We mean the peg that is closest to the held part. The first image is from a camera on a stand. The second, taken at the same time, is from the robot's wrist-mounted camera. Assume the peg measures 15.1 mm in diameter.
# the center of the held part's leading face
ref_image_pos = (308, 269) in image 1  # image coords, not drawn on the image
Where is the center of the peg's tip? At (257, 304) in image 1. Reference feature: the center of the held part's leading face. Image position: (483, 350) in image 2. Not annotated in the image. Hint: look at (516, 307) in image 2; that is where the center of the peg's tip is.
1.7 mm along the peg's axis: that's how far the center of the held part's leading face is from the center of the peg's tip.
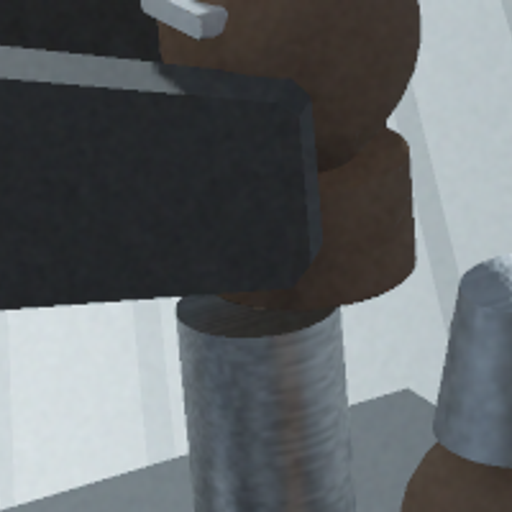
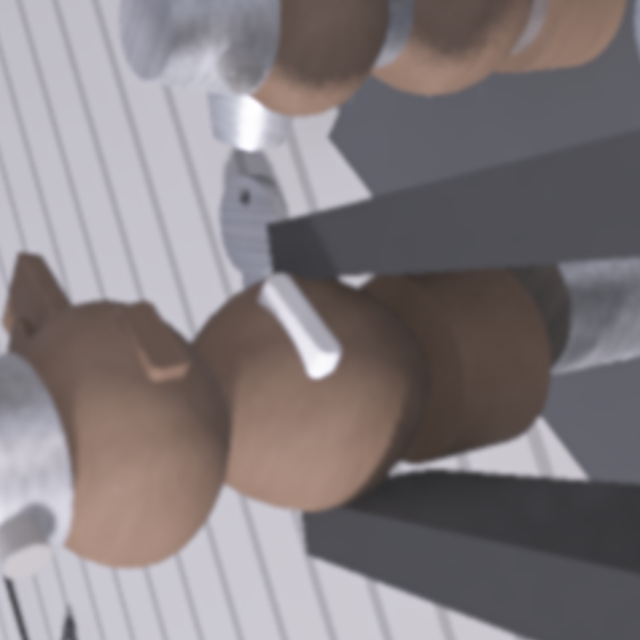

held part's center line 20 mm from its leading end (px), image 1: (292, 63)
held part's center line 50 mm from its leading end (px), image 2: (59, 446)
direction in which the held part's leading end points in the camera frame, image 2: [0.90, -0.18, 0.40]
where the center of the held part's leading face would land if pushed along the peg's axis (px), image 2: (495, 348)
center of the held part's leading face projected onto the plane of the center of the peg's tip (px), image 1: (309, 286)
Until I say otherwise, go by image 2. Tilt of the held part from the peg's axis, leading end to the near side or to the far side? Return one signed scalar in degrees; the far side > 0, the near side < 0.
-0.1
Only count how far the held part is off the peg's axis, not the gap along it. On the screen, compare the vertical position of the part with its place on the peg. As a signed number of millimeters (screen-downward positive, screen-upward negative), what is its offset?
+3.8 mm
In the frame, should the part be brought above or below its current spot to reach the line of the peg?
Above
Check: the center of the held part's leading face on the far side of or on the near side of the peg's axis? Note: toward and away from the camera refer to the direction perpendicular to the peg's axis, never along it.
far side
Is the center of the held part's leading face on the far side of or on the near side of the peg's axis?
far side
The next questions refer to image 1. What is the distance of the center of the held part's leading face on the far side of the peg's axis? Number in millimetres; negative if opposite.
+3.1
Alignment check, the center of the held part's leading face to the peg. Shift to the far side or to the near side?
near side
